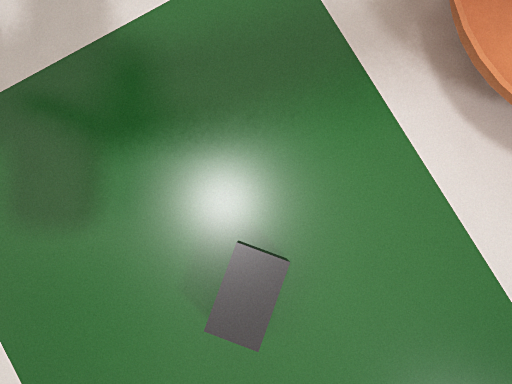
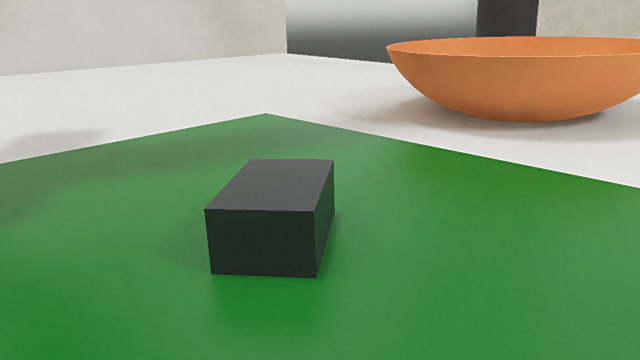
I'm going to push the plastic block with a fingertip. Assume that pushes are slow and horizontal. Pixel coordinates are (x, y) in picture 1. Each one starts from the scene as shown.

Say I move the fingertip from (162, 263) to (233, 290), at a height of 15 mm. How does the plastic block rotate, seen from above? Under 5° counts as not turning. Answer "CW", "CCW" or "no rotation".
no rotation

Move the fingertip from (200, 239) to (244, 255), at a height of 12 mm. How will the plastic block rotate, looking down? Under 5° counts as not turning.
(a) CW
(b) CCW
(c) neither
a

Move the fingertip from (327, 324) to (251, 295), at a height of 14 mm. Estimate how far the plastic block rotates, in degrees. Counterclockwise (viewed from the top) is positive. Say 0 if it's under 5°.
0
